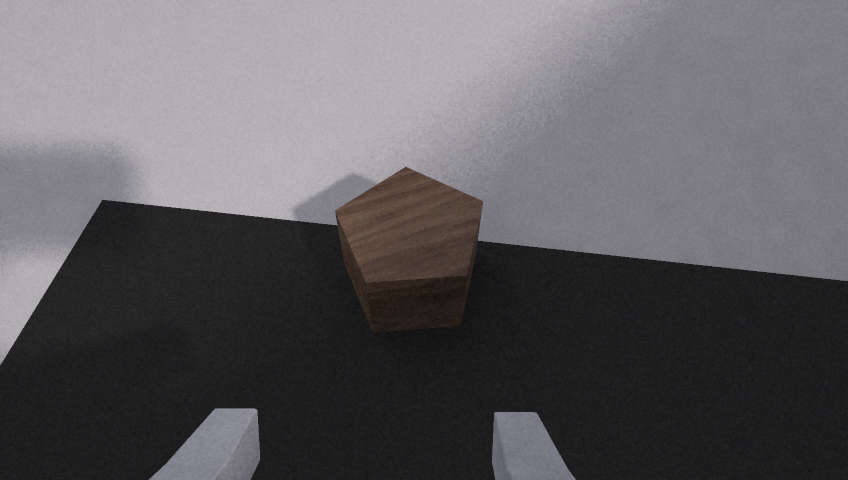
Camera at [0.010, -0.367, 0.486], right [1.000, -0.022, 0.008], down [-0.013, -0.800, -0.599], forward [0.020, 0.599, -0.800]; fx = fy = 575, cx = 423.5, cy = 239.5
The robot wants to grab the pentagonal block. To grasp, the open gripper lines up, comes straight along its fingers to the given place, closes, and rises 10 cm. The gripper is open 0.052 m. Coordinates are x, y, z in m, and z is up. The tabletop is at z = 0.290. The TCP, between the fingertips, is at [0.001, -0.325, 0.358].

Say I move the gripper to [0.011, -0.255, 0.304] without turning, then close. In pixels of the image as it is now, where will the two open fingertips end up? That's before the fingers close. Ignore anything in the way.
[346, 292] and [486, 293]

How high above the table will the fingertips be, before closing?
0.014 m

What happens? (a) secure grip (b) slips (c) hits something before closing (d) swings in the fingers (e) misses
a

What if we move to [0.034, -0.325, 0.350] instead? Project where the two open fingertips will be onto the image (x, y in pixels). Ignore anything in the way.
[405, 443] and [628, 445]

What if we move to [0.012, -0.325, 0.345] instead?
[315, 451] and [531, 454]
